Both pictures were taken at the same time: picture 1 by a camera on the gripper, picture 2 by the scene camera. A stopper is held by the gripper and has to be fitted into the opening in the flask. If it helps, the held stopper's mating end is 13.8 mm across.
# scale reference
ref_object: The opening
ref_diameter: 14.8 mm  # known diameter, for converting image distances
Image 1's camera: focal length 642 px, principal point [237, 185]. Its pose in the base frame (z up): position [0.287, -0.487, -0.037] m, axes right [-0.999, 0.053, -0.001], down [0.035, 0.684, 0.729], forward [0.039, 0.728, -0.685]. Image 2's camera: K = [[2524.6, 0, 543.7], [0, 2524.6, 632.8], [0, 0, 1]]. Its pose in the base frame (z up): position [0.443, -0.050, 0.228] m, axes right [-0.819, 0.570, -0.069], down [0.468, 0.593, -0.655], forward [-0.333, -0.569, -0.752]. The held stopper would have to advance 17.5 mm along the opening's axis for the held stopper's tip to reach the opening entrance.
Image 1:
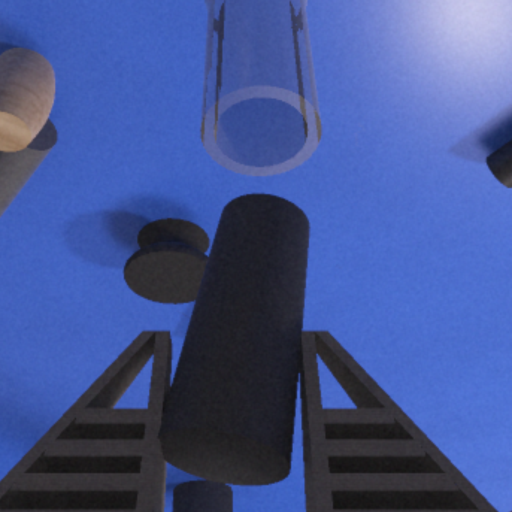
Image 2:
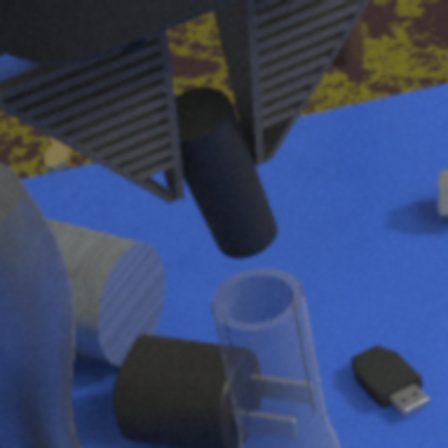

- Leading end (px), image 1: [265, 224]
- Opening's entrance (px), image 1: [261, 134]
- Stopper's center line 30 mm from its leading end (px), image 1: [226, 432]
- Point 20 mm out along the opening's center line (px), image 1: [264, 232]
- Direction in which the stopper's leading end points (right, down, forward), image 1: [0.17, -0.71, 0.68]
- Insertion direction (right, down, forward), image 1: [0.00, -0.73, 0.68]
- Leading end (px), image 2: [247, 235]
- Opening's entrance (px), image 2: [257, 299]
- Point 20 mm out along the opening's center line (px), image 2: [241, 223]
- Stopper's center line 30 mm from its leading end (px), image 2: [199, 124]
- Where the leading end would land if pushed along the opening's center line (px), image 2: [260, 301]
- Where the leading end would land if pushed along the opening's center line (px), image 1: [261, 139]

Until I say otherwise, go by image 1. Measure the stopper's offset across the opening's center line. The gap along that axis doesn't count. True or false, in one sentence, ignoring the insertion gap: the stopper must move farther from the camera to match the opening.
False, it must not move farther from the camera.

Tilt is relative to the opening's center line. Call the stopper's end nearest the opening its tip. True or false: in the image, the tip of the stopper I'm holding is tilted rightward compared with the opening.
True

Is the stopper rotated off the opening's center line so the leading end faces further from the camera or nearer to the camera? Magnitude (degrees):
Further, 1°
